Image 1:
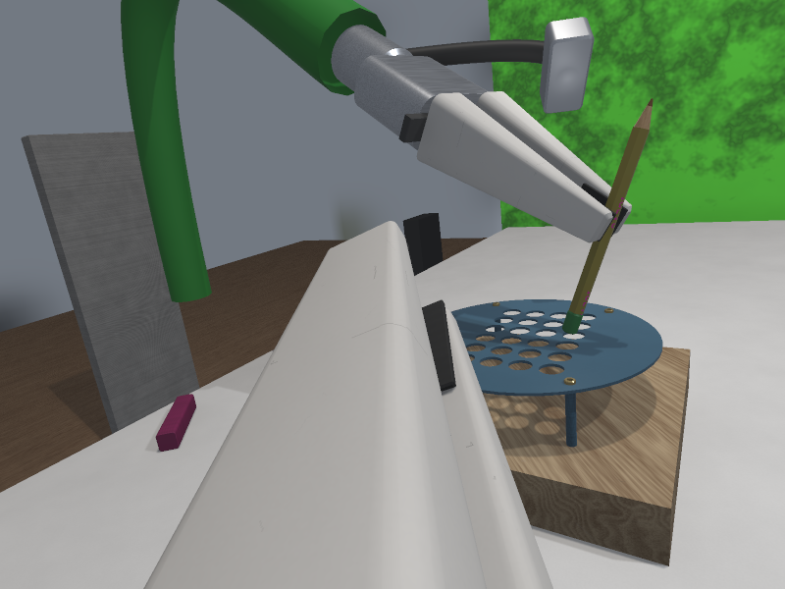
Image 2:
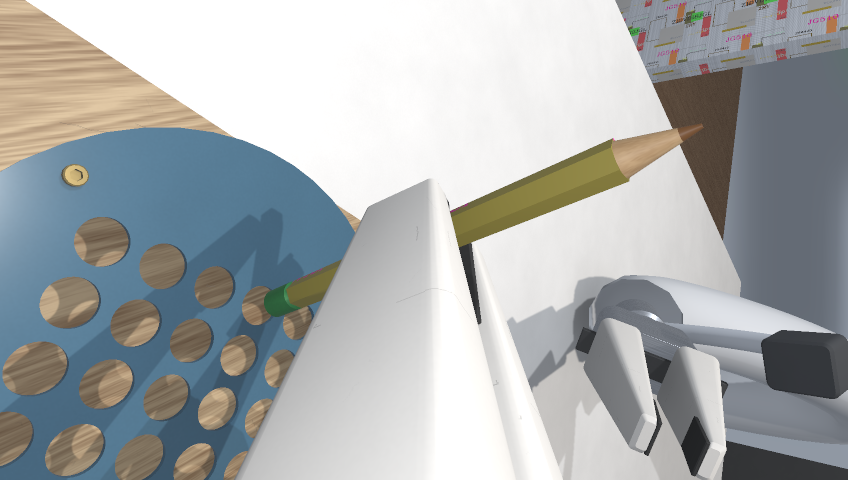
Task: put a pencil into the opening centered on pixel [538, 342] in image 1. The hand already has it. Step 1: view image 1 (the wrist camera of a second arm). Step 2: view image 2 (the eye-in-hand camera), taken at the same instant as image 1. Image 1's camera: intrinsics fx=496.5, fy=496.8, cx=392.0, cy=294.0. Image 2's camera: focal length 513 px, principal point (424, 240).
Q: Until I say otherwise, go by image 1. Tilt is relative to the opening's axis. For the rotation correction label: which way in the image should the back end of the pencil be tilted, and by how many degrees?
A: Left, 19°
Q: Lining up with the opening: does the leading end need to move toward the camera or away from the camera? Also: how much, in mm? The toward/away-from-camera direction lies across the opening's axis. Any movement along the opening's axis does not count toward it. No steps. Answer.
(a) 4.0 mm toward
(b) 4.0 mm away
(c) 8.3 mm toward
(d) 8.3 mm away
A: b
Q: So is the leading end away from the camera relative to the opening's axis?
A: No
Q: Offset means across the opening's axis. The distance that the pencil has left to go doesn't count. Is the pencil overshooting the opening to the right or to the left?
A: right
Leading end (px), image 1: (568, 331)
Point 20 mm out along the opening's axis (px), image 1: (536, 309)
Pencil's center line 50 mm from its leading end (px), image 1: (599, 246)
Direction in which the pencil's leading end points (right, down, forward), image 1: [-0.20, 0.92, 0.34]
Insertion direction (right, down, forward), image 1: [0.12, 0.96, 0.27]
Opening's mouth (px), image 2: (240, 355)
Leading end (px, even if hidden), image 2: (274, 304)
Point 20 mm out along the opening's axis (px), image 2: (277, 367)
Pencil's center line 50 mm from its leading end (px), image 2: (388, 256)
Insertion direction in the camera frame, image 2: [-0.75, -0.01, 0.66]
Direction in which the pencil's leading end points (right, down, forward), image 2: [-0.74, 0.31, 0.59]
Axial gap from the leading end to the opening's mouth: 7.9 mm
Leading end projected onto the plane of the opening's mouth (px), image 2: (260, 301)
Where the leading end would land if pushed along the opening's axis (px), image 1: (569, 345)
